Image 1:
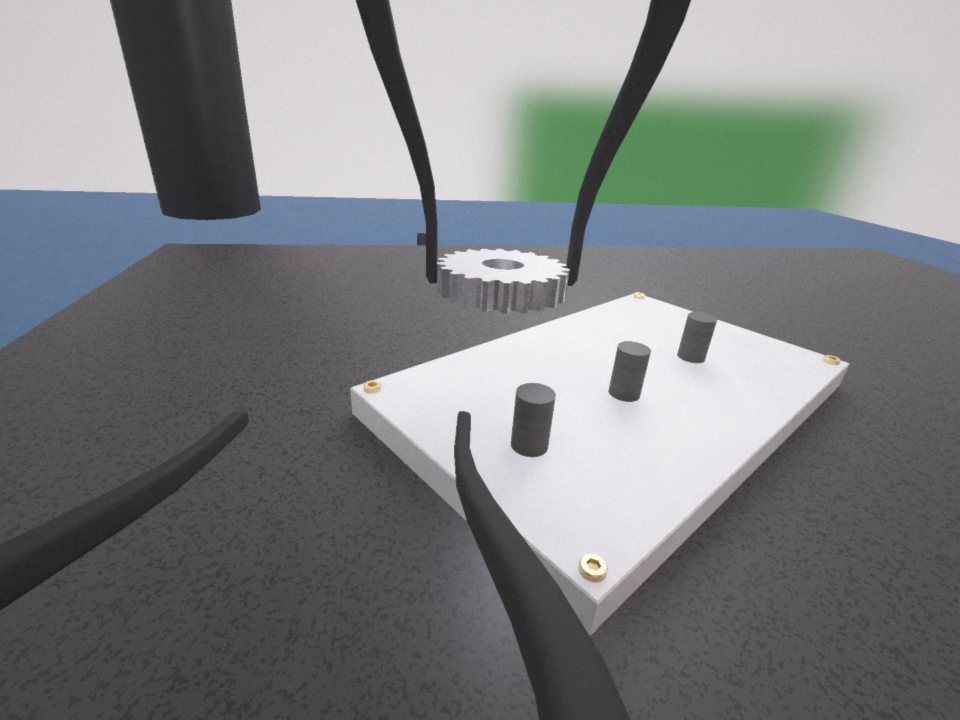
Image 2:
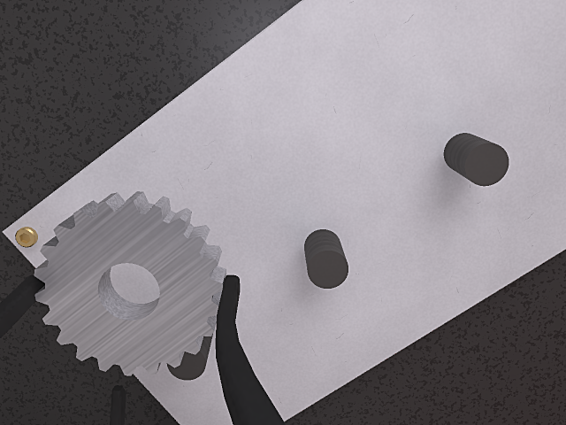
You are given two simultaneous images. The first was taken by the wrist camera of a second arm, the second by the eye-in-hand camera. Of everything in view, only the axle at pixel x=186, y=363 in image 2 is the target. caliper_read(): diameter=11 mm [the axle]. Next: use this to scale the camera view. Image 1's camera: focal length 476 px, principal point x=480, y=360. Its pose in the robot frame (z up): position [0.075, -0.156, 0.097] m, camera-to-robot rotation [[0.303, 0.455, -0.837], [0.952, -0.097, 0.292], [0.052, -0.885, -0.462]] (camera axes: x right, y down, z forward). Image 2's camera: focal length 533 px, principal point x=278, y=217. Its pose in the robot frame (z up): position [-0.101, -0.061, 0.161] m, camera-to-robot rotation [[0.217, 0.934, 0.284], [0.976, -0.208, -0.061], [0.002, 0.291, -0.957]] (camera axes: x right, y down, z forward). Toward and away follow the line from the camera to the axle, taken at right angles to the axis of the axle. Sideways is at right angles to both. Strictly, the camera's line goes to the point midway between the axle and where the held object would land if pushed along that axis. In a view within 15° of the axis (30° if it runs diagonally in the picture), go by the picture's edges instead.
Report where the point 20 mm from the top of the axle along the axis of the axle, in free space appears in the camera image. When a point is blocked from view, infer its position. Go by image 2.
x=173, y=408
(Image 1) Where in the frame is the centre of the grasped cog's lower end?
x=501, y=291
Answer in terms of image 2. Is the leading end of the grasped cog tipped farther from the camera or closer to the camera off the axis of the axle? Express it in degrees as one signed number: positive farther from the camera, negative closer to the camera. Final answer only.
2
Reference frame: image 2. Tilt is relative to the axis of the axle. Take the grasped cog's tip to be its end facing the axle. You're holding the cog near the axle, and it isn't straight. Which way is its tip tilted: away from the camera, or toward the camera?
away
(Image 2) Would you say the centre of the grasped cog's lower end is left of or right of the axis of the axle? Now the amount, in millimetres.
Left, 19.4 mm
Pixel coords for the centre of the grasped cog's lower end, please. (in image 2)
x=139, y=277
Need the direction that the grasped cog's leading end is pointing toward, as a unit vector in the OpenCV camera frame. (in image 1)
[-0.05, 0.90, 0.43]
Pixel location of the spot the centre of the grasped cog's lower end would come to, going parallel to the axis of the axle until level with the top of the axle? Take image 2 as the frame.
x=155, y=251
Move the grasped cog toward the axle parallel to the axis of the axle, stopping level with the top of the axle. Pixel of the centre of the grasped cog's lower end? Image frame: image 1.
x=497, y=340
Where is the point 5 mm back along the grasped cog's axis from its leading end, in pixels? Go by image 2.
x=133, y=285
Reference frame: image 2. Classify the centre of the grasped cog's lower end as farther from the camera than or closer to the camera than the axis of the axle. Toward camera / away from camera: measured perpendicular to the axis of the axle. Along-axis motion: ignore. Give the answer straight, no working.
Closer
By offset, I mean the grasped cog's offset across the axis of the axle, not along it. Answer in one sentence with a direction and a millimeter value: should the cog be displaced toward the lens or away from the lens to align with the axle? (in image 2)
It should be displaced 28.2 mm away from the lens.
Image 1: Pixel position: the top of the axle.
x=535, y=392
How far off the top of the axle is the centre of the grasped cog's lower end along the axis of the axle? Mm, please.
17.1 mm
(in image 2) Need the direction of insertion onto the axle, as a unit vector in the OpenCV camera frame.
[0.00, -0.29, 0.96]
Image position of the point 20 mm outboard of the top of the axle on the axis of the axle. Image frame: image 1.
x=544, y=325
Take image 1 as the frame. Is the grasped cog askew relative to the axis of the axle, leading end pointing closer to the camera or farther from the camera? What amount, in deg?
Closer, 2°
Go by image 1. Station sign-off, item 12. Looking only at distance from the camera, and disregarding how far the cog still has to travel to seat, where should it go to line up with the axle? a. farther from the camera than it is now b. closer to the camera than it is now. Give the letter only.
b
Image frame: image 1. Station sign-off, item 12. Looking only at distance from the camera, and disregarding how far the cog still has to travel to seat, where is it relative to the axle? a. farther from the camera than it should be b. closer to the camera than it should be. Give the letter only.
a
